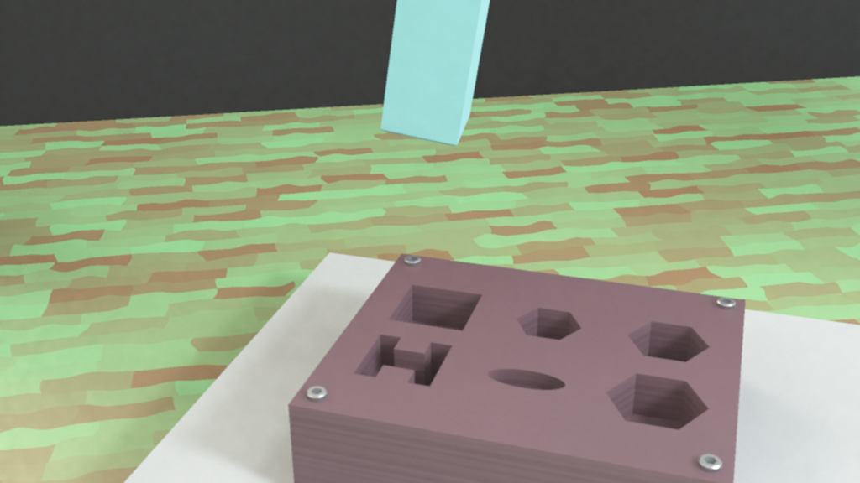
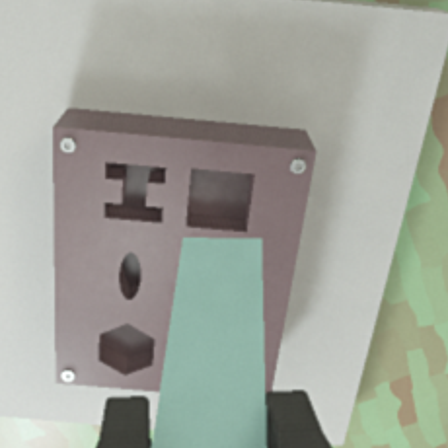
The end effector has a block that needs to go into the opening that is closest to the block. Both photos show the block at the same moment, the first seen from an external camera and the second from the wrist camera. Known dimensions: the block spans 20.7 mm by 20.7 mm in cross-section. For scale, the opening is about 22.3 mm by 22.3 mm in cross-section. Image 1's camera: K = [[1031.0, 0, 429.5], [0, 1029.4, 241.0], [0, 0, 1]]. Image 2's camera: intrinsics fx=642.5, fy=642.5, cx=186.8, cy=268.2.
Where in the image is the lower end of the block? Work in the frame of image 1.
(425,125)

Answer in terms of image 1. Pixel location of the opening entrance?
(436,306)

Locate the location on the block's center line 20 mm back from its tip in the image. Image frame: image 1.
(436,56)

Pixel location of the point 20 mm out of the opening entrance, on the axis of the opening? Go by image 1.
(436,246)

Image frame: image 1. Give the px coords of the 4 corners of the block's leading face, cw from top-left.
(399,105), (465,119), (453,146), (384,131)

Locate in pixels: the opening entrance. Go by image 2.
(219,201)

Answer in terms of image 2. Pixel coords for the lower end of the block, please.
(222,267)

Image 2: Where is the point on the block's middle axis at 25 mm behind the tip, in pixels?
(218,328)

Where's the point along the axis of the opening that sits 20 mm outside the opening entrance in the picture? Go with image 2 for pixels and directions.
(220,223)

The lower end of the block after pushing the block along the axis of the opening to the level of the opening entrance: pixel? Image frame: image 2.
(218,193)

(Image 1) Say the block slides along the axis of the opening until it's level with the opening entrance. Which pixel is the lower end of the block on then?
(426,306)

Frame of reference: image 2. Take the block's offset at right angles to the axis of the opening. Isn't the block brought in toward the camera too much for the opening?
Yes

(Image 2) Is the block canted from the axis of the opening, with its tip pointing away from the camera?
no

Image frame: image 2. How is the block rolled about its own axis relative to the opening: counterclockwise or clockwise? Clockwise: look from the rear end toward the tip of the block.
counterclockwise

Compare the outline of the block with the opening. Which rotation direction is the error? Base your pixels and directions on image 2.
Counterclockwise

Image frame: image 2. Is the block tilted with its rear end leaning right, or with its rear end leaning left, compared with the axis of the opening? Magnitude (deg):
4° left
